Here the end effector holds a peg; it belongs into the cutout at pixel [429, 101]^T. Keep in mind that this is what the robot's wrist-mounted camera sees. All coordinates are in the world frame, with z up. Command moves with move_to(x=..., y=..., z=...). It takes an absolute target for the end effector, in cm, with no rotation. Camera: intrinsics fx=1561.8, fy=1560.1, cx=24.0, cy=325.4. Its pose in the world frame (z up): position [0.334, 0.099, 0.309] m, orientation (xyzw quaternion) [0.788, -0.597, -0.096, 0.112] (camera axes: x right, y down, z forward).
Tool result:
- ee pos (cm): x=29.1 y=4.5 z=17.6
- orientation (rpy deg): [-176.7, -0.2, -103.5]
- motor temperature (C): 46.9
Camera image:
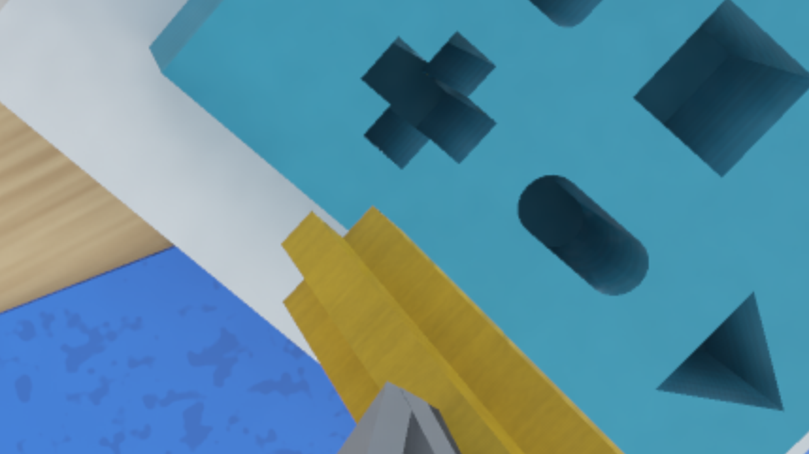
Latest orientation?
[-176.7, -0.2, -103.5]

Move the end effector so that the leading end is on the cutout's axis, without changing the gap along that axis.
move_to(x=31.3, y=3.7, z=17.6)
